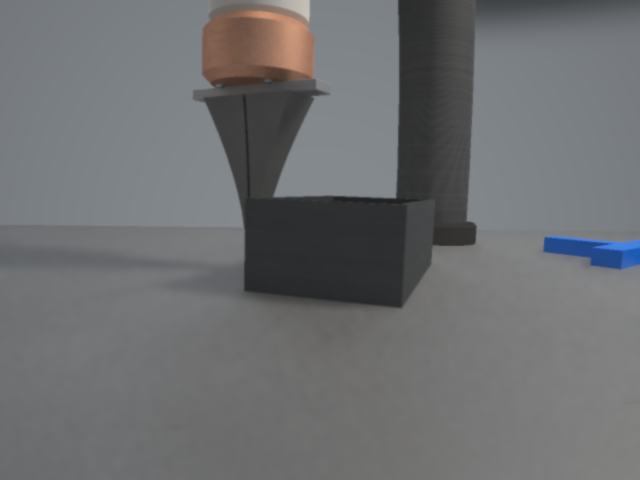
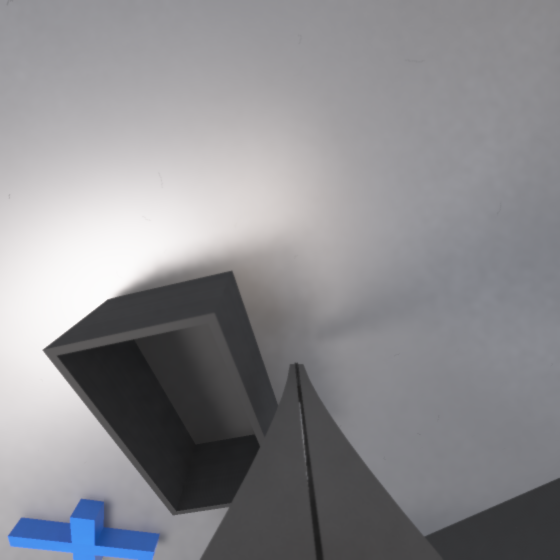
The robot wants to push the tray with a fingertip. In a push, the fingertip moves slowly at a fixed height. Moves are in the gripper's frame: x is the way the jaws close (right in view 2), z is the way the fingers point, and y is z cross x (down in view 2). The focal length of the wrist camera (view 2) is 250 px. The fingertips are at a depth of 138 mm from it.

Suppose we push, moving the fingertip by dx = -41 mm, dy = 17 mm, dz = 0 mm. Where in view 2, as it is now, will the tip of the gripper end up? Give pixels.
(224, 394)

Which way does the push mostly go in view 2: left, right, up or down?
left

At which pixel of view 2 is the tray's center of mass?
(203, 393)

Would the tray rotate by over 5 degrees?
No.

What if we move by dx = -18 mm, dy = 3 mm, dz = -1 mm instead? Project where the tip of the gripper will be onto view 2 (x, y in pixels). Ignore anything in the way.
(264, 376)
